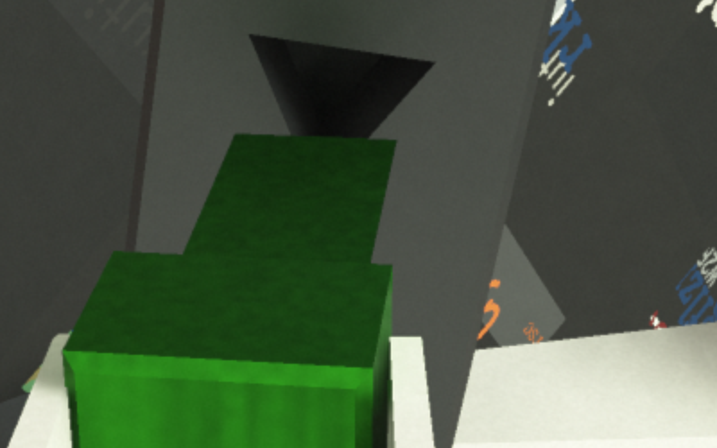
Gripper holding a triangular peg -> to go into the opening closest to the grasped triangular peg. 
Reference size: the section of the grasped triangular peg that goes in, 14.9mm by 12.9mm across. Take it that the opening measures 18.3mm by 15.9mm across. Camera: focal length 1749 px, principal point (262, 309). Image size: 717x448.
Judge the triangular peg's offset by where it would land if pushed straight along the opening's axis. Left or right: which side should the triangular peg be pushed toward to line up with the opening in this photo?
right
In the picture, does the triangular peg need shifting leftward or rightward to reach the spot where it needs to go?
It needs shifting rightward.
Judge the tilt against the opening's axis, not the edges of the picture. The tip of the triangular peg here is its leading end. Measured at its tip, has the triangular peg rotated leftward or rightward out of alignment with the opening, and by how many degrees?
Rightward, 5.8°
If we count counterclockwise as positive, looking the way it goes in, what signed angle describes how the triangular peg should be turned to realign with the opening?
-9.2°
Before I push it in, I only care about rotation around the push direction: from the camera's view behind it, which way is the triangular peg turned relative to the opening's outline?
Counterclockwise
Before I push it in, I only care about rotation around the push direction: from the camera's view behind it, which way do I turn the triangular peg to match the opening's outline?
Clockwise
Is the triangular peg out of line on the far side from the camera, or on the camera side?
On the far side from the camera, 3.0 mm.
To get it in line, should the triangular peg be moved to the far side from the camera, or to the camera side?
To the camera side, 3.0 mm.
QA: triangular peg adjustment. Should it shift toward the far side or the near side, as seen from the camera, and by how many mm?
Near side, 3.0 mm
